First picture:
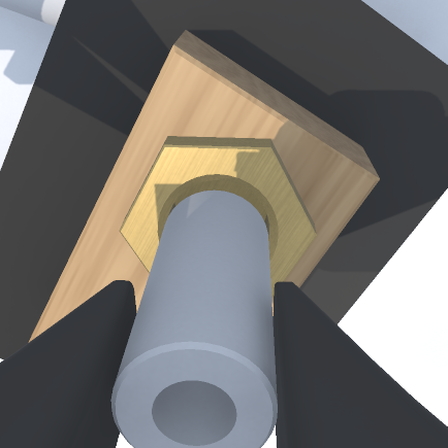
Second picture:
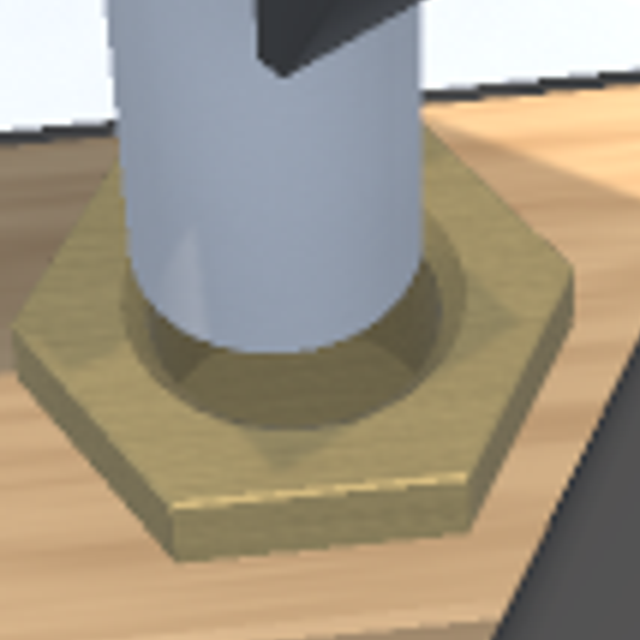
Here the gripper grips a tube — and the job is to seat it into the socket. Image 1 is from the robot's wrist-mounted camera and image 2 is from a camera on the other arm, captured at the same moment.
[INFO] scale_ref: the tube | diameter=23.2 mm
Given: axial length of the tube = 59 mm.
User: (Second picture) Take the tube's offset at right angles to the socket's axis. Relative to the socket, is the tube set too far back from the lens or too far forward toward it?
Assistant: Too far forward toward the lens, 0.9 mm.
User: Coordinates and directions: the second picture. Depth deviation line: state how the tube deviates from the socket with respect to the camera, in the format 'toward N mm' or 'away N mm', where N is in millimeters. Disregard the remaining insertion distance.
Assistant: toward 0.9 mm
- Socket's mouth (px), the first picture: (218, 233)
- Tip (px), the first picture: (215, 241)
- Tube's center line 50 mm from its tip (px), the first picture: (199, 375)
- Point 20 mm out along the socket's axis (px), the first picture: (213, 272)
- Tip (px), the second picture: (275, 238)
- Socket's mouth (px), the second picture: (293, 293)
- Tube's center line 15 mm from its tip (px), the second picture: (269, 109)
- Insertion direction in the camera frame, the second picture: [0.03, 0.70, 0.72]
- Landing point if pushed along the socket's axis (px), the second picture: (279, 302)
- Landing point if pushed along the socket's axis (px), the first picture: (217, 227)
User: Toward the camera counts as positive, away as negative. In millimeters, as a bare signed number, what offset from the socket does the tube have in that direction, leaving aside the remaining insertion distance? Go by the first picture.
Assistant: 1.5
